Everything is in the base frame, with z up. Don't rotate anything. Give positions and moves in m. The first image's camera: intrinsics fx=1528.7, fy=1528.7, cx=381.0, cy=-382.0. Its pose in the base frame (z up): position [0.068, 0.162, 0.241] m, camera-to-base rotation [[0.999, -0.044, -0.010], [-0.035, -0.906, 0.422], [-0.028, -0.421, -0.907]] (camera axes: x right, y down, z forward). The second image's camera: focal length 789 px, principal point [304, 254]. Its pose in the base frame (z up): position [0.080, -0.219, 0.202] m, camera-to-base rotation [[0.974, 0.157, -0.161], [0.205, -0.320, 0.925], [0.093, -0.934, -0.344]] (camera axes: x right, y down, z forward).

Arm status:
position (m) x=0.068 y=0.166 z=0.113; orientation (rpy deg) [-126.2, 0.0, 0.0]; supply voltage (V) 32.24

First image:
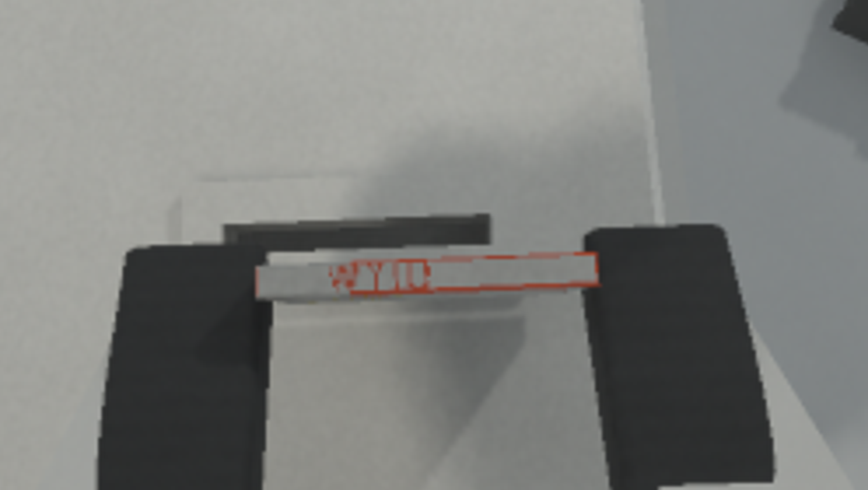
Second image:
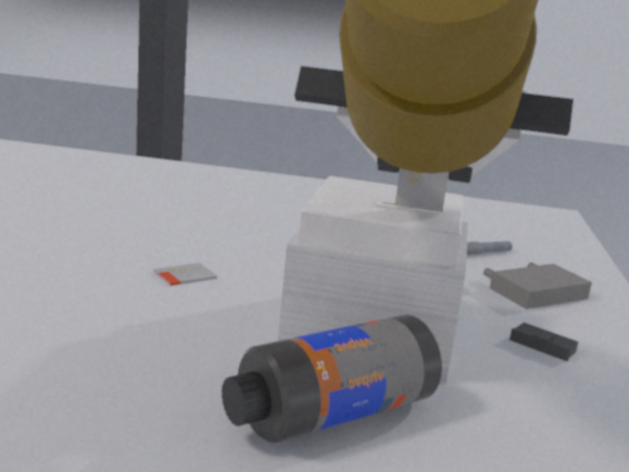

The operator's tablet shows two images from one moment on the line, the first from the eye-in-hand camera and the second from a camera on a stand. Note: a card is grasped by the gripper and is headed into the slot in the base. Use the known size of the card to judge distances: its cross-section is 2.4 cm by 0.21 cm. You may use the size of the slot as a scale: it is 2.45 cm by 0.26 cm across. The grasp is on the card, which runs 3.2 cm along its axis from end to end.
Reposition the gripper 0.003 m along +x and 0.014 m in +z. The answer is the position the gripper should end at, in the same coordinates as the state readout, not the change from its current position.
x=0.071 y=0.166 z=0.127
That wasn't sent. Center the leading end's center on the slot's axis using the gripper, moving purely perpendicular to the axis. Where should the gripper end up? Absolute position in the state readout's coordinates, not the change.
x=0.062 y=0.171 z=0.113
